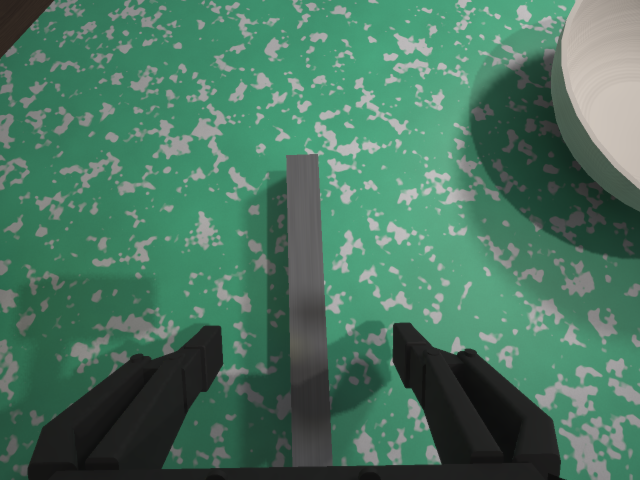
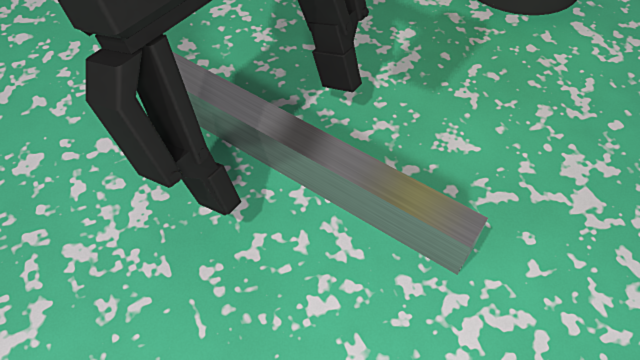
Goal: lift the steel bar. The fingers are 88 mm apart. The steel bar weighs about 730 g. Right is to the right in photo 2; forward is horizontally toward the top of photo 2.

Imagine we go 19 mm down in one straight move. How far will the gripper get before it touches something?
About 13 mm
